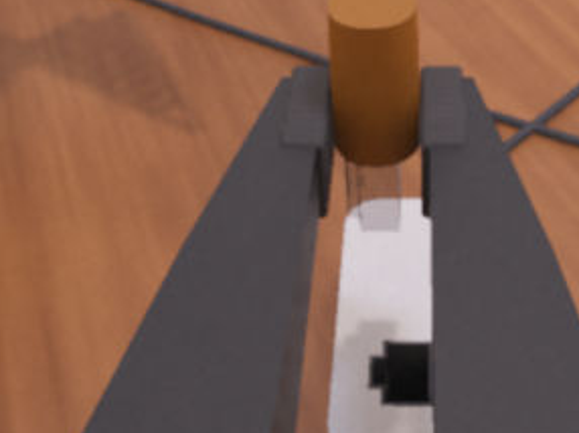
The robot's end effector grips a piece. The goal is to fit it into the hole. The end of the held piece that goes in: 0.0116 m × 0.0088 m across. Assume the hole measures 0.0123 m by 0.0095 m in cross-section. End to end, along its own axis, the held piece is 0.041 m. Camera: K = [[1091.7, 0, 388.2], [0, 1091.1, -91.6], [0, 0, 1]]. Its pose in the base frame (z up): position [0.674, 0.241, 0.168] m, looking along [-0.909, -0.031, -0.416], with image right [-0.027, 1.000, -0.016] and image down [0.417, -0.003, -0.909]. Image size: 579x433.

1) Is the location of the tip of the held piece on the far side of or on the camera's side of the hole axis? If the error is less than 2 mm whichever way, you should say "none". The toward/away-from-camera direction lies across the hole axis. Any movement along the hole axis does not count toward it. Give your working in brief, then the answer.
Lower end at (381, 207), hole at (407, 372)
Gap along the axis ≈ 24.0 mm
Pushed straight in, it lands at (383, 314)
Its miss has a component of 58.4 px away from the camera
Scale that way ≈ 4.48 px/mm
Offset = 58.4 / 4.48 = 13.0 mm
So: far side

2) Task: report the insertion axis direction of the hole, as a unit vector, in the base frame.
[0.00, 0.00, -1.00]

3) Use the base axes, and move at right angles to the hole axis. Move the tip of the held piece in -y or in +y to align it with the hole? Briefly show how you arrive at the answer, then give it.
Move right ≈ 3.9 mm, along [-0.04, 1.00, 0.00]
Move away from the camera ≈ -13.0 mm, along [-1.00, -0.04, 0.00]
y: 3.9 × 1.0 + -13.0 × -0.04 = 4.4 mm
So: +y

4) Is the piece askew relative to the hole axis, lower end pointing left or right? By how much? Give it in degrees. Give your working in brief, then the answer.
Lower end at (381, 207)
30 mm back along its center line: (374, 62)
If it were straight, that would be at (377, 56)
The difference has a component of 2.8 px left
At about 6.35 px/mm, that's 2.8 / 6.35 = 0.4 mm
Its back end leans asin(0.4 / 30) = 1° that way, so its lower end points right
So: right, 1°

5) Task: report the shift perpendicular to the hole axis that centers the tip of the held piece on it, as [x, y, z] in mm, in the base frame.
[12.9, 4.4, 0.0]

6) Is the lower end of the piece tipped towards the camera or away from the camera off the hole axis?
away

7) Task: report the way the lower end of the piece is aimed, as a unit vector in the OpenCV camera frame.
[0.03, 0.89, 0.46]

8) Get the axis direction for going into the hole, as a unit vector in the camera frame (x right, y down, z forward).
[0.02, 0.91, 0.42]
